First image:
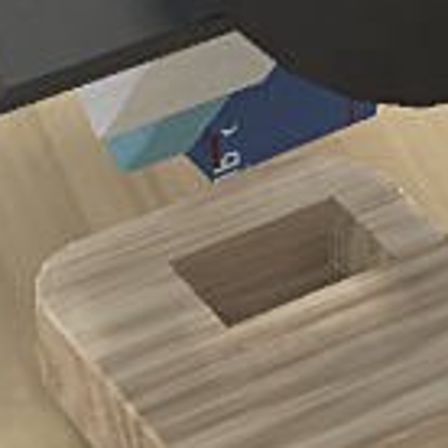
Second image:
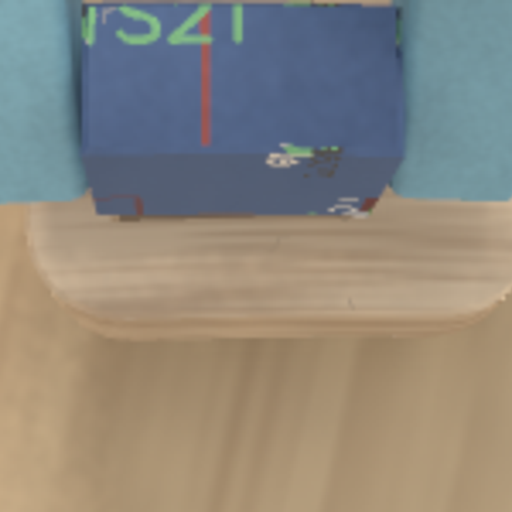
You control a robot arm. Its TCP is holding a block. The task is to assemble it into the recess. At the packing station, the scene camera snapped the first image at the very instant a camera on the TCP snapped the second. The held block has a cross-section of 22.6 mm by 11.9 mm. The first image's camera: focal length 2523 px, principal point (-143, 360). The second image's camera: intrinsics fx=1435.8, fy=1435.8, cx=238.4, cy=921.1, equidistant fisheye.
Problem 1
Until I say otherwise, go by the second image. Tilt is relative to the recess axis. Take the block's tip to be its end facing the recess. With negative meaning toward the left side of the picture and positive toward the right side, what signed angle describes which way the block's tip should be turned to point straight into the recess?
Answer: +2°
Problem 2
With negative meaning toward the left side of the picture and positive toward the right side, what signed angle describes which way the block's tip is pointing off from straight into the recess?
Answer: -2°
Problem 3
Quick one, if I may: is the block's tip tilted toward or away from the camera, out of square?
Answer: Away
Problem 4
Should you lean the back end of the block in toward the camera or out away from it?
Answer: away
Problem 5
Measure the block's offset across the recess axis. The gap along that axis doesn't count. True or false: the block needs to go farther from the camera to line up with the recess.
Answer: True
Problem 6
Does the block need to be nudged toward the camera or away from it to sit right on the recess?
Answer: Away from it
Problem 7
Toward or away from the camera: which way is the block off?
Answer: Toward the camera
